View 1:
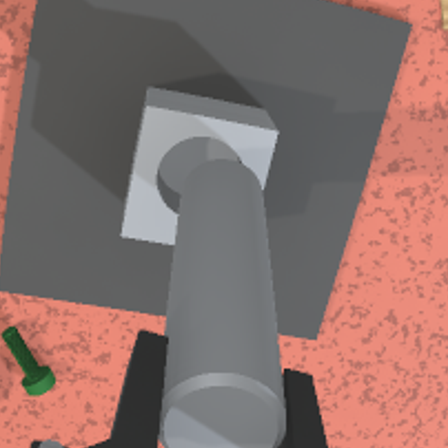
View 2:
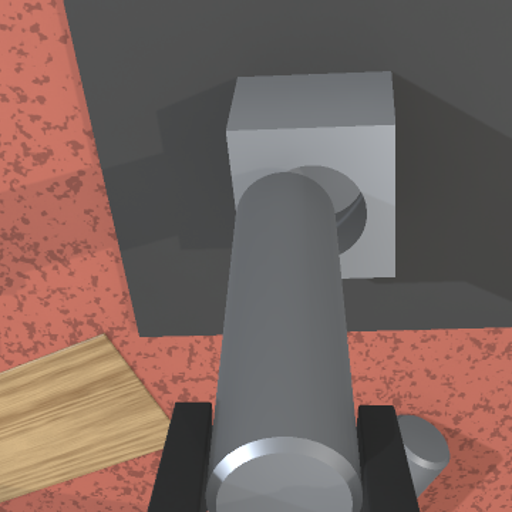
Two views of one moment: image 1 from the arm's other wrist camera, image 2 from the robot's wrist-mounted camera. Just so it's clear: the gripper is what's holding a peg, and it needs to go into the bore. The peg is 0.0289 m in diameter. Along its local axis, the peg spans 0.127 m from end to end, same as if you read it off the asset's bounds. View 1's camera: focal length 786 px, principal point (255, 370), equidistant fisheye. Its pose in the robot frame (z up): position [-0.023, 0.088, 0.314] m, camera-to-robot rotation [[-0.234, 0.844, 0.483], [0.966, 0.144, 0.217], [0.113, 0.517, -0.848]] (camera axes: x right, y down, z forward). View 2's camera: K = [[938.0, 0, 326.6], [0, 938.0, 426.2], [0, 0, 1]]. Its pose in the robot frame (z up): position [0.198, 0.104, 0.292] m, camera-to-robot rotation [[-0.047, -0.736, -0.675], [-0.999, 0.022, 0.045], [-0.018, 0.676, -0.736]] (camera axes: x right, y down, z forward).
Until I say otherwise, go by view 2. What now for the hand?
Swing the peg's tail end 2° left and 6° away from the camera, pivoting on its tip. Shift the peg 0.0082 m right and 0.0016 m away from the camera. Then guide it straight in.
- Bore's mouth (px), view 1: (200, 178)
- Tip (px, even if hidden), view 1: (221, 194)
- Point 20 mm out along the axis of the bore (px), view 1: (203, 196)
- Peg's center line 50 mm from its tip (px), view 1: (221, 261)
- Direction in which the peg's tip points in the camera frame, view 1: [-0.03, -0.59, 0.80]
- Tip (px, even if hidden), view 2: (285, 217)
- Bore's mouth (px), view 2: (313, 214)
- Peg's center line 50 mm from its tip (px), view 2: (285, 300)
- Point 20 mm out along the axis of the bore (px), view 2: (311, 250)
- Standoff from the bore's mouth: 0.0057 m
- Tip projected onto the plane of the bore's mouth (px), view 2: (286, 207)
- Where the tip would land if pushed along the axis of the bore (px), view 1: (220, 189)

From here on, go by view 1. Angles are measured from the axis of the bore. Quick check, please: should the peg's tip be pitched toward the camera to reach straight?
No

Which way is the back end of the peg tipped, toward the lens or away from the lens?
Away from the lens
